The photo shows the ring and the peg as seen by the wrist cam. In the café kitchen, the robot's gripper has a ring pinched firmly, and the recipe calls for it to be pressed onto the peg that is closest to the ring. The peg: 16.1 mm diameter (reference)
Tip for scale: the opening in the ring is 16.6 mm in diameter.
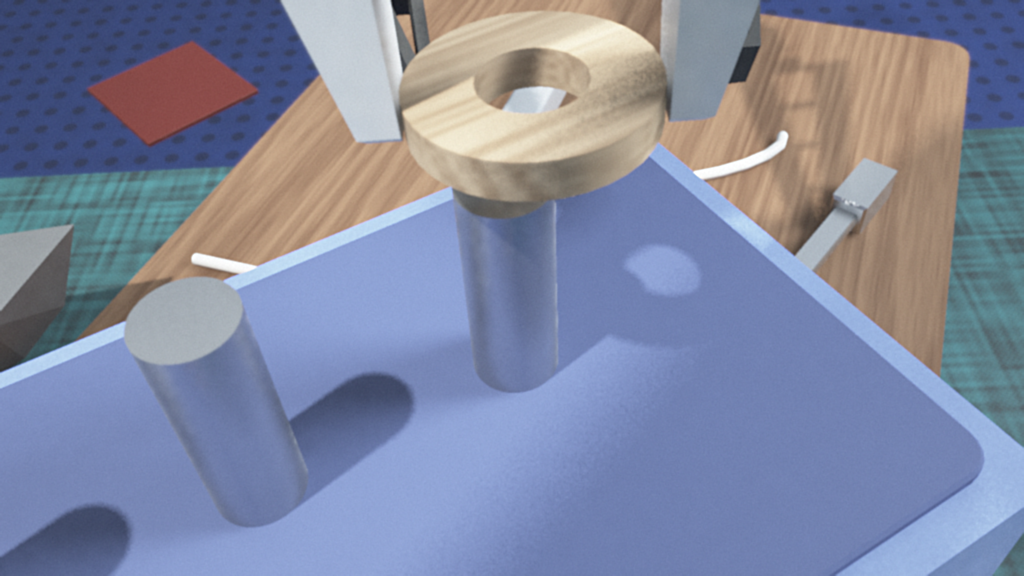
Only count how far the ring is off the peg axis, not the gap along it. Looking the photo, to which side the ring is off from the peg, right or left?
Right

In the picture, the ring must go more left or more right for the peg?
More left
